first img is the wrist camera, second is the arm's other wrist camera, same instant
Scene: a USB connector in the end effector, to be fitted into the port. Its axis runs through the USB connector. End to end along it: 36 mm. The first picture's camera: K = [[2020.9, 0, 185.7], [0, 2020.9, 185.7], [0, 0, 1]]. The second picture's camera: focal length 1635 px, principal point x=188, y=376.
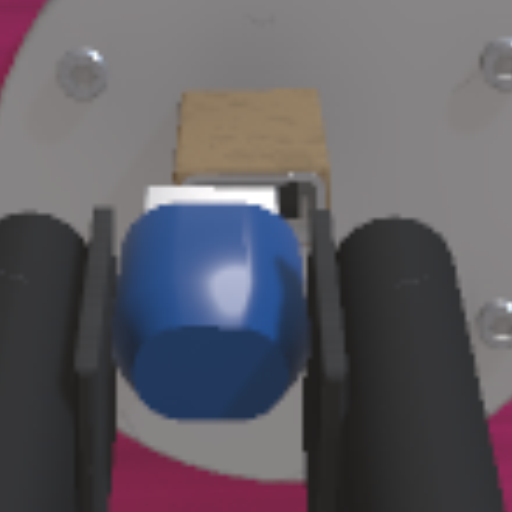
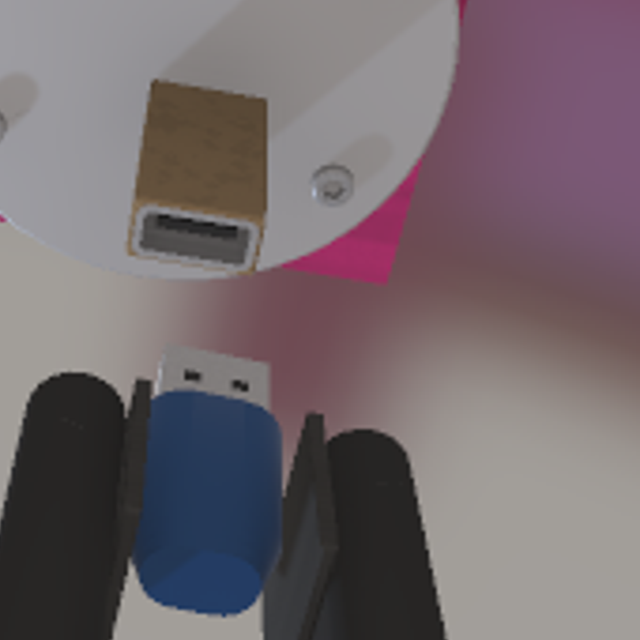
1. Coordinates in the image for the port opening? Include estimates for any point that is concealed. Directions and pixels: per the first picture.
x=252, y=208
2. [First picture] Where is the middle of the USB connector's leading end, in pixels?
x=210, y=209
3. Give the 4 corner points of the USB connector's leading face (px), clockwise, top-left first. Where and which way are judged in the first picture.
x=145, y=185, x=277, y=187, x=275, y=233, x=145, y=231
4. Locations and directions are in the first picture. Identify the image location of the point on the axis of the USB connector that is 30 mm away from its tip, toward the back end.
x=210, y=341
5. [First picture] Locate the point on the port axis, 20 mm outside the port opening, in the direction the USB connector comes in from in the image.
x=254, y=275
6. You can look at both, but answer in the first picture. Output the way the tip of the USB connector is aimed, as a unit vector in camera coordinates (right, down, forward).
[0.01, -0.33, 0.94]
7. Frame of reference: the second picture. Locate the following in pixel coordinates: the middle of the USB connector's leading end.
x=213, y=368
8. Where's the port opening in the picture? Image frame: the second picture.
x=195, y=238
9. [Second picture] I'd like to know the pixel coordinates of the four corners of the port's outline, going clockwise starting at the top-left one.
x=145, y=211, x=252, y=228, x=243, y=265, x=138, y=248
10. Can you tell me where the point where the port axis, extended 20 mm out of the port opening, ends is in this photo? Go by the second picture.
x=187, y=334
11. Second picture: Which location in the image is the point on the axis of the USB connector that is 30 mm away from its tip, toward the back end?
x=202, y=540
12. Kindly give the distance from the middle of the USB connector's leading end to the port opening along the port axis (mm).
18 mm
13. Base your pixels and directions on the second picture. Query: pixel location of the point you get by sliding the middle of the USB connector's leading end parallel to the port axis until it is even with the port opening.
x=218, y=283
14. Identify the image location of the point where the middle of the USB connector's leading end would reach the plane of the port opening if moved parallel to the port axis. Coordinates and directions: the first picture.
x=212, y=155
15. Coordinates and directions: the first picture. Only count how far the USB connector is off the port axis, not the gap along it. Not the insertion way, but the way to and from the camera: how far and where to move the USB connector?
6 mm farther from the camera
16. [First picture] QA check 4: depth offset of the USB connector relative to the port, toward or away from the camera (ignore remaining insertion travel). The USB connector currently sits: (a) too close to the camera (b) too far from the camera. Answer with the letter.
a
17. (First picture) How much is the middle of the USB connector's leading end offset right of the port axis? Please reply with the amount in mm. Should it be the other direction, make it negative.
-4
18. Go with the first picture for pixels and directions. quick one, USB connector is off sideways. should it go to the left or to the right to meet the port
to the right
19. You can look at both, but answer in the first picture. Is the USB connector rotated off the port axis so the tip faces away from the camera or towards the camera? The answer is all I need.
towards
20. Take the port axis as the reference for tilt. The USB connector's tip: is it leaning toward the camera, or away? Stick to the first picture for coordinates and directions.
toward
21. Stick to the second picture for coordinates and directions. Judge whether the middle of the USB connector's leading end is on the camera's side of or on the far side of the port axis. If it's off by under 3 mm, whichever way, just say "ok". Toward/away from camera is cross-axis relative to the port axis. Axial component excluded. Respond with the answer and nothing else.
far side
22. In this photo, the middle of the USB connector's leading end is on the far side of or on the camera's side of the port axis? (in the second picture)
far side
